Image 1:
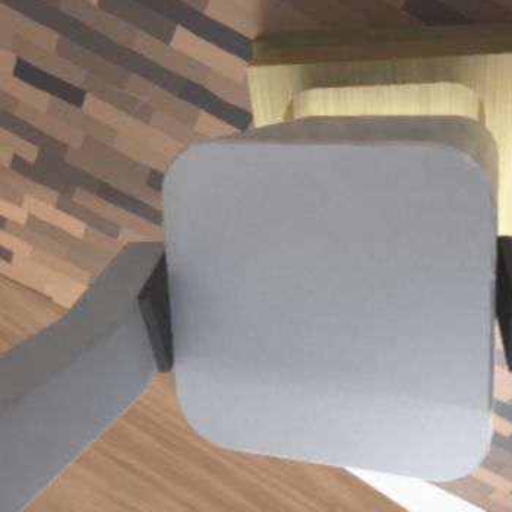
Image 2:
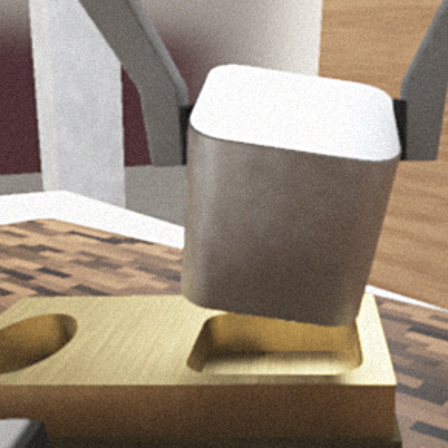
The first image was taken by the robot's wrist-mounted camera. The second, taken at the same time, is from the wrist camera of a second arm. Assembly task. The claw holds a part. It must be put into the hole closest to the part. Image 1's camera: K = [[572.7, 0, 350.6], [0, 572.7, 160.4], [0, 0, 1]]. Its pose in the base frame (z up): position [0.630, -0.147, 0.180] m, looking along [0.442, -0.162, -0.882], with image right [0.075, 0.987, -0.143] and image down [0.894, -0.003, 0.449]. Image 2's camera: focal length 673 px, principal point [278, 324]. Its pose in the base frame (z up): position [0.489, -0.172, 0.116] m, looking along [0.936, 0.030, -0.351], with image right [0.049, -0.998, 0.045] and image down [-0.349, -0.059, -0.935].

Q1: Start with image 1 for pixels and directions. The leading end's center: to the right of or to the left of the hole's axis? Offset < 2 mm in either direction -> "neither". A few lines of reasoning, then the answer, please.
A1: Leading end at [384, 225], hole at [385, 177]
Gap along the axis ≈ 26.5 mm
Pushed straight in, it lands at [386, 177]
Its miss has a component of 0.8 px to the right
Scale that way ≈ 3.28 px/mm
Offset = 0.8 / 3.28 = 0.2 mm
Answer: neither
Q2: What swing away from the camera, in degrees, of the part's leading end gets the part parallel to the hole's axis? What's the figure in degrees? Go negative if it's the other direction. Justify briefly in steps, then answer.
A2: Leading end at [384, 225]
50 mm back along its center line: [328, 296]
If it were straight, that would be at [379, 372]
The difference has a component of 60.4 px nearer to the camera
At about 4.13 px/mm, that's 60.4 / 4.13 = 14.6 mm
Its rear end leans asin(14.6 / 50) = 17° that way, so its leading end points further from the camera
Answer: -17
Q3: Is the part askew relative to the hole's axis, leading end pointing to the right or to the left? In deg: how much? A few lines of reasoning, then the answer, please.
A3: Leading end at [384, 225]
50 mm back along its center line: [328, 296]
If it were straight, that would be at [379, 372]
The difference has a component of 52.3 px to the left
At about 5.45 px/mm, that's 52.3 / 5.45 = 9.6 mm
Its rear end leans asin(9.6 / 50) = 11° that way, so its leading end points to the right
Answer: right, 11°
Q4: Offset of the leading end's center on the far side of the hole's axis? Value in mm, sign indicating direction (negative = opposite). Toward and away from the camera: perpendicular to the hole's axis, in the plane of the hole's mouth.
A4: 0.0
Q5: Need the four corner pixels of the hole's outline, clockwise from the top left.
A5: [277, 90], [486, 80], [481, 255], [301, 258]
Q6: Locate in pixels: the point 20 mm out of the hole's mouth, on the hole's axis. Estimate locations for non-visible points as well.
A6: [384, 212]
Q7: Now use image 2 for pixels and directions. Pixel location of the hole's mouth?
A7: [277, 339]
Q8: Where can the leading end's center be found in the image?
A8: [274, 267]
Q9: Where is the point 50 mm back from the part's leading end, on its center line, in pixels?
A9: [295, 128]
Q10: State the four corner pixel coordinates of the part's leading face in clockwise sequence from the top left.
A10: [204, 214], [354, 236], [358, 331], [177, 305]
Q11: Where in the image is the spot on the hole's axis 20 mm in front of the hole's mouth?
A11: [275, 285]
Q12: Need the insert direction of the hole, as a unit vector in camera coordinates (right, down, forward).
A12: [0.03, 0.94, 0.35]
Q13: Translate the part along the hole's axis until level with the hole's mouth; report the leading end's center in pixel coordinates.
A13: [276, 339]
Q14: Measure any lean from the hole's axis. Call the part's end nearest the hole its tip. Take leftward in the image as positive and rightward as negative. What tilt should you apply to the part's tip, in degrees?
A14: -9°
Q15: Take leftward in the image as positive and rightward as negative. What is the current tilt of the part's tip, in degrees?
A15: 9°
